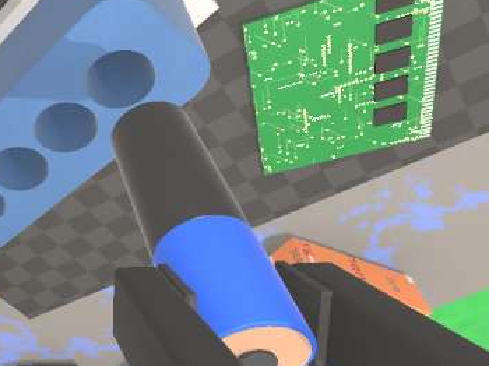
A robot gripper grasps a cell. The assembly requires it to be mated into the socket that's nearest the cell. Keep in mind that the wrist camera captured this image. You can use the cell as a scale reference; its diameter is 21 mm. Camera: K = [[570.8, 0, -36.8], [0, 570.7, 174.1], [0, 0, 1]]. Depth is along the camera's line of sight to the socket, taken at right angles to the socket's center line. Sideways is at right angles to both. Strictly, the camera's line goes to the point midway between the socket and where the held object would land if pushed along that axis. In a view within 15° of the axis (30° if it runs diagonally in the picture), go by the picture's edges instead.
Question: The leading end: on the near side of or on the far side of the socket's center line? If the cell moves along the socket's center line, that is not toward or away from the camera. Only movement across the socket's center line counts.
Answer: near side
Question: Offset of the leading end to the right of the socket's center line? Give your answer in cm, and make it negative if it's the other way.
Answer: +0.48
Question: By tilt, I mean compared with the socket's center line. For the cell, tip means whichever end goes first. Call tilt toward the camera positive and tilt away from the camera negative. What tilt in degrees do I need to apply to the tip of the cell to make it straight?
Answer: +3°
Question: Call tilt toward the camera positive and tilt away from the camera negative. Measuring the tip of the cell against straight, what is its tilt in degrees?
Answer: -3°
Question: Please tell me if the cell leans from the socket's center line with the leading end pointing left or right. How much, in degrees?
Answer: 6 deg left
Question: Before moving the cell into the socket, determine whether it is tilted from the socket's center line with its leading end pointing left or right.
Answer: left
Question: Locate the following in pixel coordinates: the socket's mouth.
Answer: (119,80)
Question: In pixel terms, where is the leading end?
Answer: (149,133)
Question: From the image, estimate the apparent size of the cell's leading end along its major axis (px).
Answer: 82
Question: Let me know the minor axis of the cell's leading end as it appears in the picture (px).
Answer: 61
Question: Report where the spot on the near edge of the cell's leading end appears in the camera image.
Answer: (142,102)
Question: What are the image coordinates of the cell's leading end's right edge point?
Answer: (189,122)
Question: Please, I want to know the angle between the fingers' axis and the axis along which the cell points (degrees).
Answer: 27
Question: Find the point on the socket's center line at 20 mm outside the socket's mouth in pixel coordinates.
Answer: (127,118)
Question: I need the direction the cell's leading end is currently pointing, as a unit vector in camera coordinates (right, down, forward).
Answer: [0.00, -0.62, 0.78]
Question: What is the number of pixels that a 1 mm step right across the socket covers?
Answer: 3.3
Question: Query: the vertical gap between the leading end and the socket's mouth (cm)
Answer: 3.19
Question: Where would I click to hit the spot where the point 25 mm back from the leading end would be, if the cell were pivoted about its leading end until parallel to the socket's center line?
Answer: (166,199)
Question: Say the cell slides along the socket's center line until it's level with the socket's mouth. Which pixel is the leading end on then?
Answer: (133,69)
